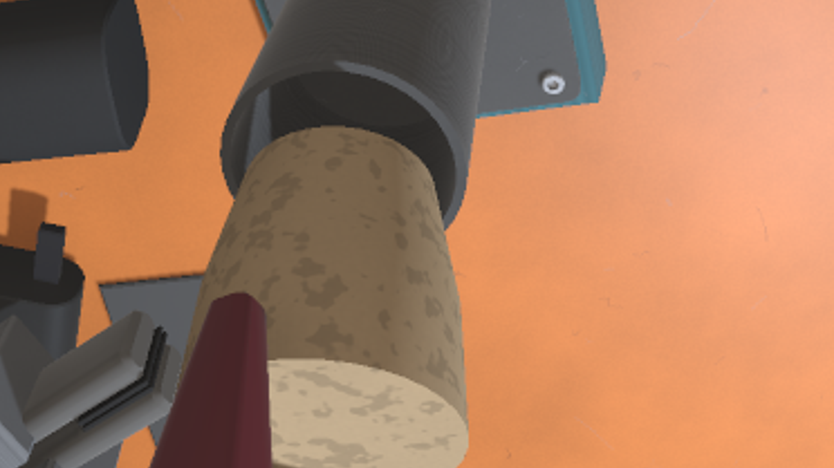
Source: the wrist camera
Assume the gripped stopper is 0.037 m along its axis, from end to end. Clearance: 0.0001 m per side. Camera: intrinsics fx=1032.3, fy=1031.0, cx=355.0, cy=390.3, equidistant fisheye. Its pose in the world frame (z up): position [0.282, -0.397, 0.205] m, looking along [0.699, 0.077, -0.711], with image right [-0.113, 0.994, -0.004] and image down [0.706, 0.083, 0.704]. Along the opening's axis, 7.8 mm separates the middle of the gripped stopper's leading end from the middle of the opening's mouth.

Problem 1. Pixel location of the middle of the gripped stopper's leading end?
[339, 194]

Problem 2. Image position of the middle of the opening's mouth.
[341, 170]

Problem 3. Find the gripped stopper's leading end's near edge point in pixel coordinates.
[362, 129]

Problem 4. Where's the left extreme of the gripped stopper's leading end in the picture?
[244, 178]

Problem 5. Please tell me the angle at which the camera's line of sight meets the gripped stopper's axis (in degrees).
48°

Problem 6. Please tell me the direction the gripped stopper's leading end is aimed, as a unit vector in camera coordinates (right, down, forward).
[0.05, -0.86, 0.51]

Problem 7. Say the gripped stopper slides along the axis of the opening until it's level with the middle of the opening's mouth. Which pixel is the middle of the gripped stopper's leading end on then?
[349, 161]

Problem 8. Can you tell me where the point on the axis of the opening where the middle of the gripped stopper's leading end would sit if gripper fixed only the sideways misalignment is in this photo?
[331, 203]

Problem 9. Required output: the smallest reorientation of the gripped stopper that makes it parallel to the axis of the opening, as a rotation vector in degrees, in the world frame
[7, -11, -2]

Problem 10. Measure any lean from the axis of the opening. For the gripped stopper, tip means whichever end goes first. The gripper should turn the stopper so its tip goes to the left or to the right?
So the tip goes to the right.

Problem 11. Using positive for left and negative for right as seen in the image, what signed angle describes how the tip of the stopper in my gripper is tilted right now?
9°

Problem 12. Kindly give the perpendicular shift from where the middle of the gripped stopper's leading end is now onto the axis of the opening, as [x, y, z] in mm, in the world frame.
[1.7, -0.9, -0.2]

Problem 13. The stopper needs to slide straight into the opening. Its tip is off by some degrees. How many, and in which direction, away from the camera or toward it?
10 degrees, toward the camera.

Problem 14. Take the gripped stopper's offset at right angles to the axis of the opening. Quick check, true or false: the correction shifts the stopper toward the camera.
False

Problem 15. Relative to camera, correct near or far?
Far

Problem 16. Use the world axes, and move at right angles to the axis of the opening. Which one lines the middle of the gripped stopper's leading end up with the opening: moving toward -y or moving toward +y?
-y

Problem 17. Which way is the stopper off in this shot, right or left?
It's off to the right.
